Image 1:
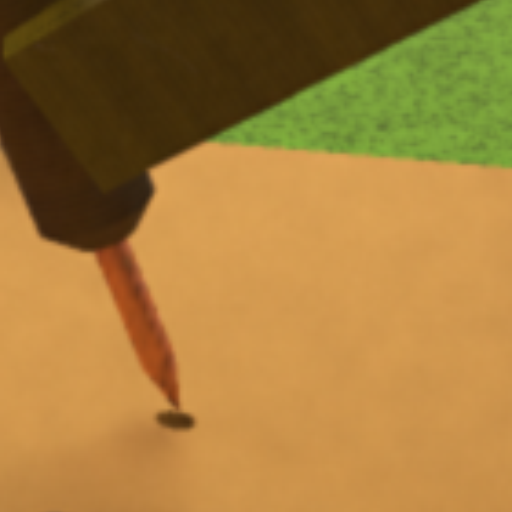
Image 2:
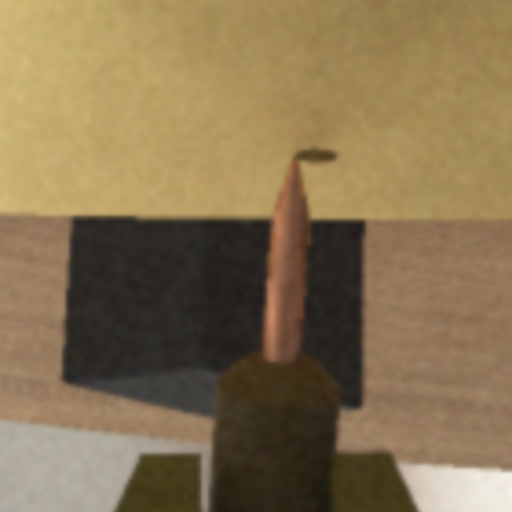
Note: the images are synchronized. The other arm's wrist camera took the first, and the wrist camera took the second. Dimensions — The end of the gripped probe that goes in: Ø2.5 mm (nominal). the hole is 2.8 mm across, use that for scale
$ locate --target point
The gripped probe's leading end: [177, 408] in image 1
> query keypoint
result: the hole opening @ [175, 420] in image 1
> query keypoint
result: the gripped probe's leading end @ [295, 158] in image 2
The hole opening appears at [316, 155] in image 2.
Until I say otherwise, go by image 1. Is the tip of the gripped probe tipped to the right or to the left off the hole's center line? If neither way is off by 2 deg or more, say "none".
Right
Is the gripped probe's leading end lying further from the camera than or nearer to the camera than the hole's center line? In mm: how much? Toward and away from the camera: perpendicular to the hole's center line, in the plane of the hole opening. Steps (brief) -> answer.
Image 1: tip at [177, 408], hole at [175, 420]
Image 2: tip at [295, 158], hole at [316, 155]
Let g be the gap along the axis, d the offset away from image 1's camera, and s the offset to the right in image 1
s ≈ 0.0 mm
In image 1 it looks 0.8 mm out along the axis: 0.89 g + 0.45 d = 0.8
In image 2 it looks -1.4 mm across the axis (right is positive): -0.99 d + 0.13 s = -1.4
Solving: g = 0.2 mm, d = 1.4 mm
Final answer: 1.4 mm further
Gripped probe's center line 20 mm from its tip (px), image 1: [71, 149]
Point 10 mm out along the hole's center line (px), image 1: [196, 287]
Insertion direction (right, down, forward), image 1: [-0.05, 0.91, 0.42]
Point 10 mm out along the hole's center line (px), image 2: [314, 306]
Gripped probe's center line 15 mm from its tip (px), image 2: [279, 380]
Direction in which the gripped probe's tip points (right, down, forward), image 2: [0.06, -1.00, -0.07]
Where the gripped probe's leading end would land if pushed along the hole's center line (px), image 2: [295, 154]
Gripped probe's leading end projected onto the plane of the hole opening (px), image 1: [177, 411]
